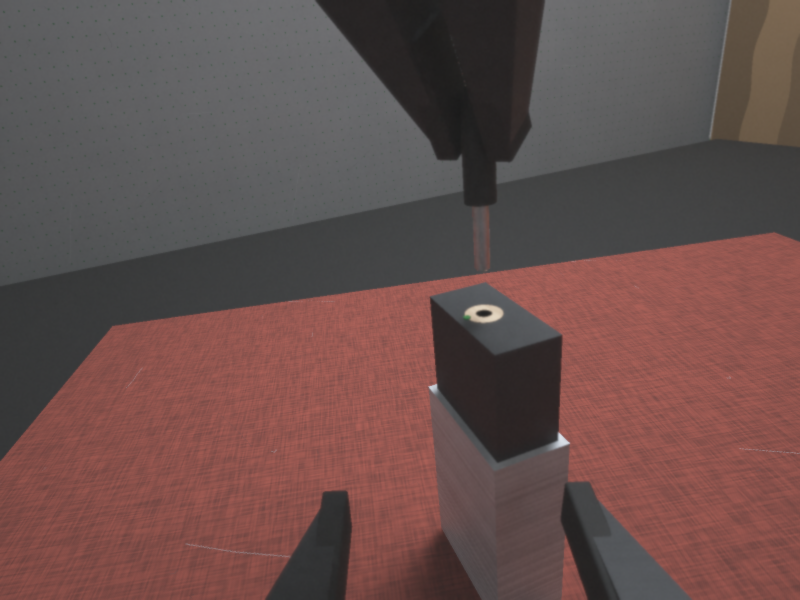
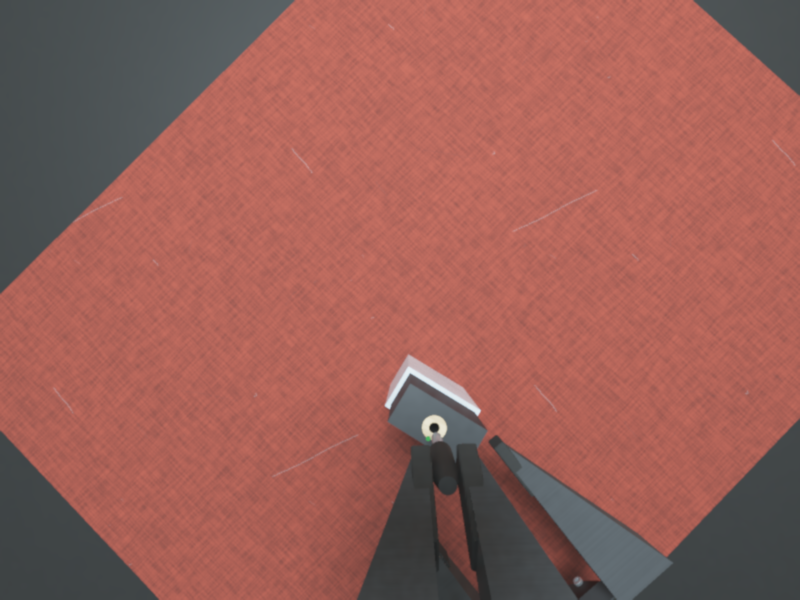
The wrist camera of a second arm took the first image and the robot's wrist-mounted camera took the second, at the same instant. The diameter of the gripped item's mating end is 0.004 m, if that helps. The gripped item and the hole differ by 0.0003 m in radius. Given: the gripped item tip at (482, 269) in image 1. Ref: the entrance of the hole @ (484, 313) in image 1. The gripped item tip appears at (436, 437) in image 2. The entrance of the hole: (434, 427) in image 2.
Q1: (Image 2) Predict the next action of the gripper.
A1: It's lined up and straight, so slide it straight in.
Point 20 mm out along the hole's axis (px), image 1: (481, 244)
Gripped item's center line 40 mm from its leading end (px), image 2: (446, 478)
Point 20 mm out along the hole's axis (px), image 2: (437, 442)
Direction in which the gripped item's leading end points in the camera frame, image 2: [0.02, 0.04, 1.00]
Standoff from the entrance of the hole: 12.9 mm
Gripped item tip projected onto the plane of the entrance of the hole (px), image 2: (434, 427)
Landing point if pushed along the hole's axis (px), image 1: (484, 313)
